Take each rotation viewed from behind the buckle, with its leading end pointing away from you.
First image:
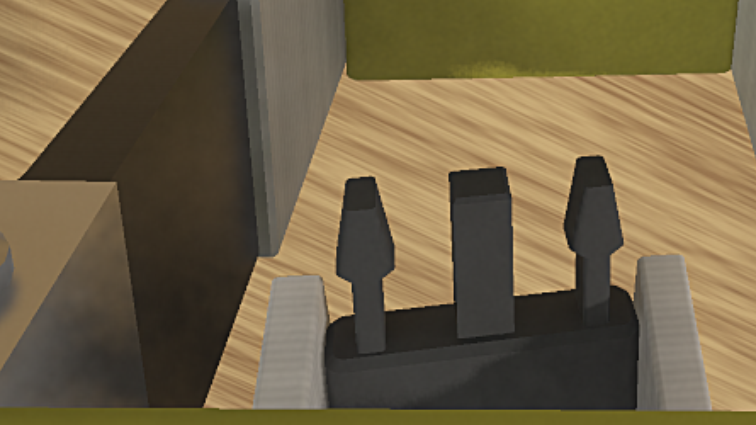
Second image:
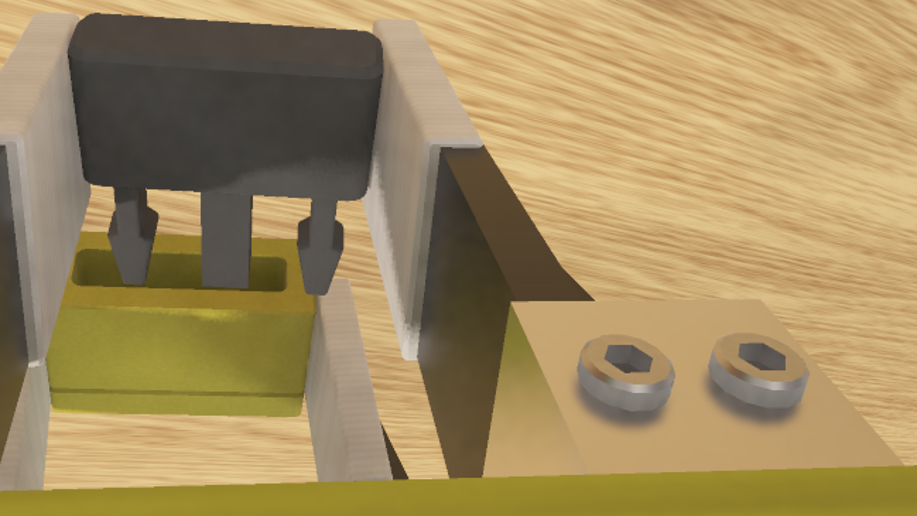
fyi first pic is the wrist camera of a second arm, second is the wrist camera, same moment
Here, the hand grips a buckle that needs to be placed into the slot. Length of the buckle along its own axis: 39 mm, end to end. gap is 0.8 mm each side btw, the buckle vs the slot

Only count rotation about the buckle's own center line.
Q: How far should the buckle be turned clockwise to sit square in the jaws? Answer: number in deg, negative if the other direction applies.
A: -5
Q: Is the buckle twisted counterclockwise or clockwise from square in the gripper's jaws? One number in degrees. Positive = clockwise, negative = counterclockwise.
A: 5
